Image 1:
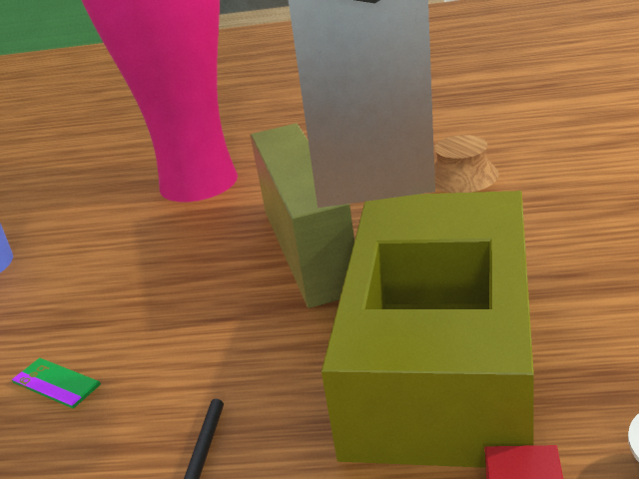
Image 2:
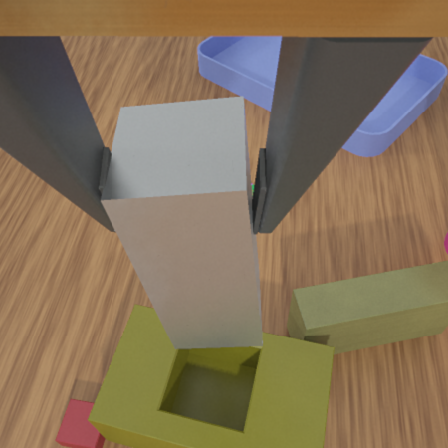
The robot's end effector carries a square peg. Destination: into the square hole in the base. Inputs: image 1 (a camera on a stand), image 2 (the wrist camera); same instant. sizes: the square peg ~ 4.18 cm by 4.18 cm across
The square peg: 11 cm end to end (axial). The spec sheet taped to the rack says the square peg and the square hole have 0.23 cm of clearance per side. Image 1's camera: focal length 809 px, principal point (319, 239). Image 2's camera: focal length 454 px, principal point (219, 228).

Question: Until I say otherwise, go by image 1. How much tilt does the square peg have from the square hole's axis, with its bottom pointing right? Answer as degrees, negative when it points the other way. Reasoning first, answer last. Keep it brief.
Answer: Bottom at (369, 169)
50 mm back along its center line: (357, 43)
If it were straight, that would be at (354, 39)
The difference has a component of 3.3 px right
At about 2.96 px/mm, that's 3.3 / 2.96 = 1.1 mm
Its top leans asin(1.1 / 50) = 1° that way, so its bottom points left
Answer: -1
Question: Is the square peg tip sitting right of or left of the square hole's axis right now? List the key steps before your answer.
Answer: Bottom at (369, 169), square hole at (429, 272)
Gap along the axis ≈ 46.4 mm
Pushed straight in, it lands at (381, 271)
Its miss has a component of 48.2 px left
Scale that way ≈ 2.51 px/mm
Offset = 48.2 / 2.51 = 19.2 mm
Answer: Left
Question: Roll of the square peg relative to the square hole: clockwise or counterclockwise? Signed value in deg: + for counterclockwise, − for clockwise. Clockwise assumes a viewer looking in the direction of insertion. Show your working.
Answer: Across its bottom, its midline runs from (313, 177) to (424, 161)
Matched to the square hole, that would run from (314, 170) to (425, 168)
So it's rolled about 14° counterclockwise
Answer: 14
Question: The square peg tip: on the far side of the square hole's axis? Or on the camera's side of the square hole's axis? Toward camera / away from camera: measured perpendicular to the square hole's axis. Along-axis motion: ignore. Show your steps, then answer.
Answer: Image 1: bottom at (369, 169), square hole at (429, 272)
Image 2: bottom at (219, 307), square hole at (211, 377)
Let g be the gap along the axis, d the offset away from image 1's camera, and s the offset to the right in image 1
s ≈ -19.2 mm
In image 1 it looks 39.8 mm out along the axis: 0.82 g + 0.57 d + 0.02 s = 39.8
In image 2 it looks 8.6 mm across the axis (right is positive): 0.97 d - 0.26 s = 8.6
Solving: g = 46.4 mm, d = 3.7 mm
Answer: Far side
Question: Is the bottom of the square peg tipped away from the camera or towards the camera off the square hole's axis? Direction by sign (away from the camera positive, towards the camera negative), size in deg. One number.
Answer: 4
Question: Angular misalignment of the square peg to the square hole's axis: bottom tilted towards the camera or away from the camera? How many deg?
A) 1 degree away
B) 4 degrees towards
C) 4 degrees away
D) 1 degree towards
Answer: C
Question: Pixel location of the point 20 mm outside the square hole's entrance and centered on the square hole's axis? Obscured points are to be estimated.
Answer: (426, 229)
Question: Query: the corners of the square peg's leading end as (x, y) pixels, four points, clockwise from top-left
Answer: (310, 149), (415, 134), (435, 191), (317, 207)
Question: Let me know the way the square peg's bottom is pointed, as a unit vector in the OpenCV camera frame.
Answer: [0.12, 0.80, 0.59]
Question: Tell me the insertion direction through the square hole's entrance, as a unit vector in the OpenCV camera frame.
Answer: [0.14, 0.84, 0.52]
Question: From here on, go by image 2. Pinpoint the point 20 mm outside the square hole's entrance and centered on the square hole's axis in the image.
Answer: (209, 364)
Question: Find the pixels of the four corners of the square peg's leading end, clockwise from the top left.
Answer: (180, 274), (259, 269), (262, 346), (175, 349)
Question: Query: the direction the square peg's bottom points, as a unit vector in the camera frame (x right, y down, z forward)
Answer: [0.12, 0.60, 0.79]
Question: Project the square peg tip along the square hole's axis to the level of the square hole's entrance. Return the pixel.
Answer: (222, 345)
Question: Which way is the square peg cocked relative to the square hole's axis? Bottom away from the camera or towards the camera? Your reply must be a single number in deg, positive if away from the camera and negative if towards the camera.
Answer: 0
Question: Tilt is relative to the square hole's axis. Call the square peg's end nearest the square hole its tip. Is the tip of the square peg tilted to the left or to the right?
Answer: The tip is tilted to the right.
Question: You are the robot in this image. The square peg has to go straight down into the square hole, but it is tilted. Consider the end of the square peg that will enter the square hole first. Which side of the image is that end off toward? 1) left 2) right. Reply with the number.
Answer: 2
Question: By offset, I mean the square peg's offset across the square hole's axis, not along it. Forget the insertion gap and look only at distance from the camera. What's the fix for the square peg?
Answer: Move it toward the camera.
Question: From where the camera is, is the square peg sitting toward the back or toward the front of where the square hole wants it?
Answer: back
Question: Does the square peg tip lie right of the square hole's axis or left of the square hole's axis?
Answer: Right
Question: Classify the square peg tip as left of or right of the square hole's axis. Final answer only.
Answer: Right
